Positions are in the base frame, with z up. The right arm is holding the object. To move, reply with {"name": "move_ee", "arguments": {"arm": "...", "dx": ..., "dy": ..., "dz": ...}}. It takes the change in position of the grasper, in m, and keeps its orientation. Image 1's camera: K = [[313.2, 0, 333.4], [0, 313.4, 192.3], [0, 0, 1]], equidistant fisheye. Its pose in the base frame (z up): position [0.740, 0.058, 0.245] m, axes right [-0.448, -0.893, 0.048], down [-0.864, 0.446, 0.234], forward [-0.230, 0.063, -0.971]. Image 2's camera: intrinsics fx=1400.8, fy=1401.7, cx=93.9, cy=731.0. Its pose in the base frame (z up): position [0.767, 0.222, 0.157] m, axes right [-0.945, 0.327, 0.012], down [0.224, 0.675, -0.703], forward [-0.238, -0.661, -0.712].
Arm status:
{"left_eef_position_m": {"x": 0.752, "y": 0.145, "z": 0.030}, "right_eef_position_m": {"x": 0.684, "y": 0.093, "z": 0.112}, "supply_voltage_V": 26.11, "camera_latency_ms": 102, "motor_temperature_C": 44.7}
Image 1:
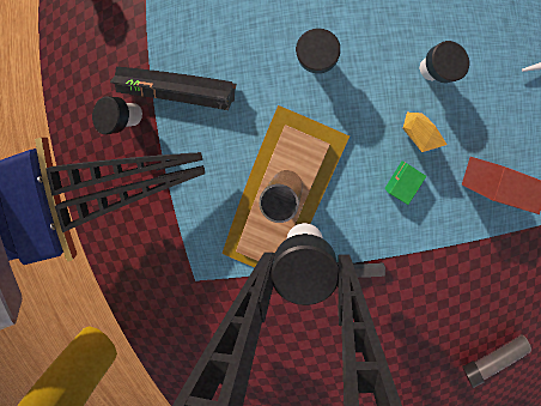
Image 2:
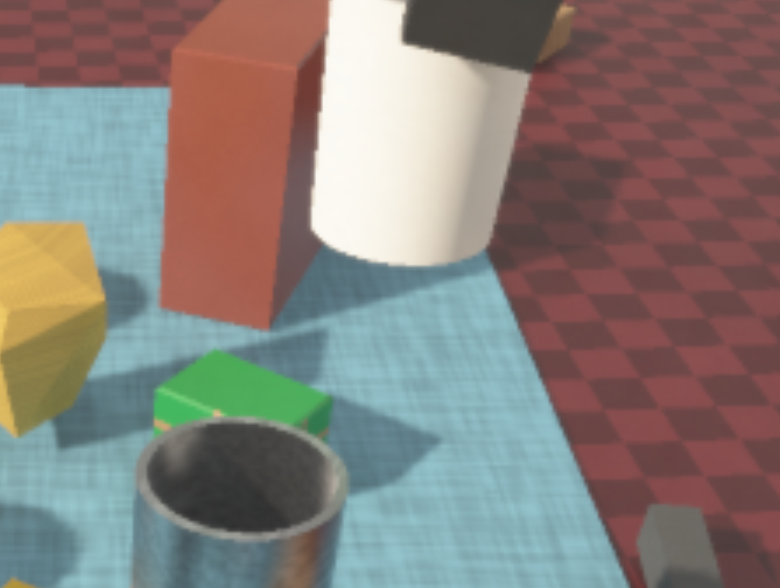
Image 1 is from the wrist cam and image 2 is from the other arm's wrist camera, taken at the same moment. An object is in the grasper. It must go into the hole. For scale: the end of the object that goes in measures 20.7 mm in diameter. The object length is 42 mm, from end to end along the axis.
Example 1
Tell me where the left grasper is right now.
{"x": 0.752, "y": 0.145, "z": 0.030}
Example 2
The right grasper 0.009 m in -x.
{"name": "move_ee", "arguments": {"arm": "right", "dx": -0.009, "dy": 0.000, "dz": 0.000}}
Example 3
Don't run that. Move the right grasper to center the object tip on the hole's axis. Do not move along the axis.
{"name": "move_ee", "arguments": {"arm": "right", "dx": 0.020, "dy": 0.008, "dz": 0.000}}
